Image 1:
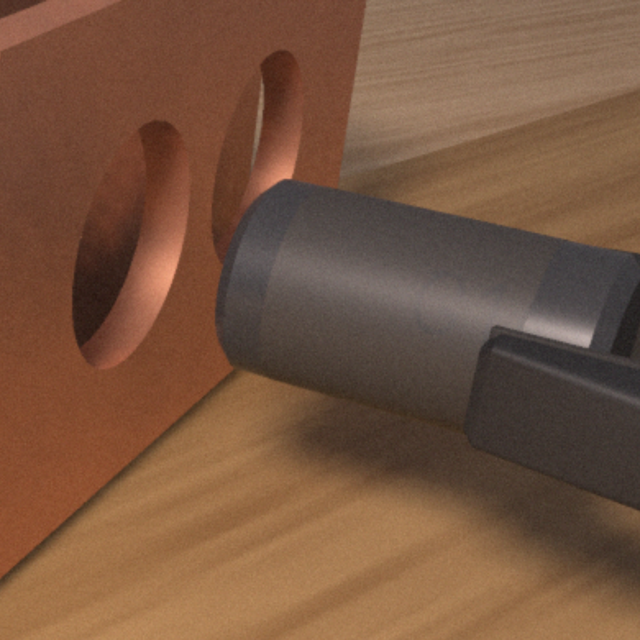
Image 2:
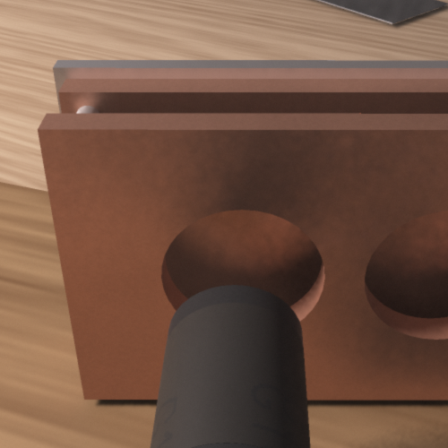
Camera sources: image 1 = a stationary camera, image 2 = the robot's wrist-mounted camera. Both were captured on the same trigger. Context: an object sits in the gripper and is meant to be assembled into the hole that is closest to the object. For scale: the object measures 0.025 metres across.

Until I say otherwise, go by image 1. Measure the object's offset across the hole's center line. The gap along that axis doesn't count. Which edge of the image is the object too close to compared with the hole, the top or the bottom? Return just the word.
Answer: top
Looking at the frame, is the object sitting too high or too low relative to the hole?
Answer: Too high
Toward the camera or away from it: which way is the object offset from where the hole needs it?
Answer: Toward
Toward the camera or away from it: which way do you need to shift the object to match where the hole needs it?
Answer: Away
